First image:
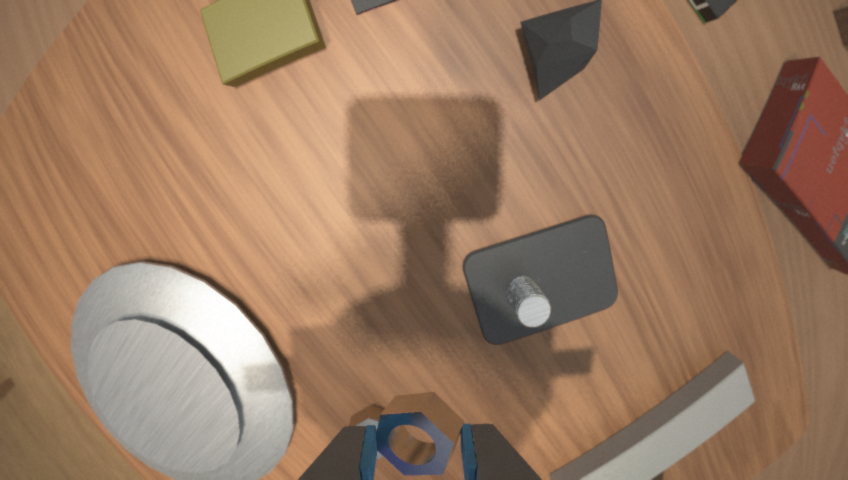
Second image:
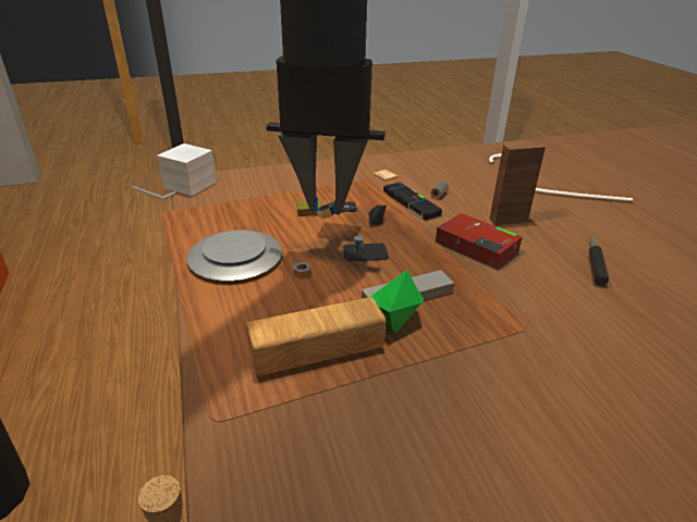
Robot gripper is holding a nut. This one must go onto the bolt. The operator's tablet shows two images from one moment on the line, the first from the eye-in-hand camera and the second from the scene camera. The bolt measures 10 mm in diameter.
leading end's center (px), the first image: (425, 423)
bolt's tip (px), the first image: (534, 311)
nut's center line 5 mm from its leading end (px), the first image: (417, 436)
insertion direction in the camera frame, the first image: [-0.01, -0.23, 0.97]
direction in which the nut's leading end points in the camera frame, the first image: [0.33, -0.19, 0.93]
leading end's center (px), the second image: (327, 214)
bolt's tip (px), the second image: (358, 237)
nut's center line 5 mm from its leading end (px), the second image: (325, 210)
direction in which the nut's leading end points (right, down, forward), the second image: [0.31, 0.85, 0.44]
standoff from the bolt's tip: 31.1 mm
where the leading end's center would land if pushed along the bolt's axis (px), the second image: (327, 240)
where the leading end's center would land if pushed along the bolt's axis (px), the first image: (424, 358)

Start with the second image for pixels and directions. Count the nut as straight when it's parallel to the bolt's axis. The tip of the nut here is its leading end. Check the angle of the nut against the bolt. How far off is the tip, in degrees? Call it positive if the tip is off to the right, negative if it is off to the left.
+18.8°

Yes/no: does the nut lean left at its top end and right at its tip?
yes

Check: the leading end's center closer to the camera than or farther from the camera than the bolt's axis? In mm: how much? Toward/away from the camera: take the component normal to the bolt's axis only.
closer, 6.9 mm

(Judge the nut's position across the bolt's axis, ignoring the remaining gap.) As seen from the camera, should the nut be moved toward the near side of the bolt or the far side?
far

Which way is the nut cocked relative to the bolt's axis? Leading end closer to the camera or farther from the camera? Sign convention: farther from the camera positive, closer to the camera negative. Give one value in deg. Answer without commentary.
-6.1

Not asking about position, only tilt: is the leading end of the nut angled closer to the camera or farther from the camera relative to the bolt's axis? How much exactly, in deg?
closer, 6.1°

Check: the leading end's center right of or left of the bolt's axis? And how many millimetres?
left, 32.7 mm

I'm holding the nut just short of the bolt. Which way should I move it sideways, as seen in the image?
Right.

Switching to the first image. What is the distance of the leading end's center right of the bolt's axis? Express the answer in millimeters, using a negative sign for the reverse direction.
-33.1

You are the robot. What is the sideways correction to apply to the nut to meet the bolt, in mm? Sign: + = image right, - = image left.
+33.1 mm
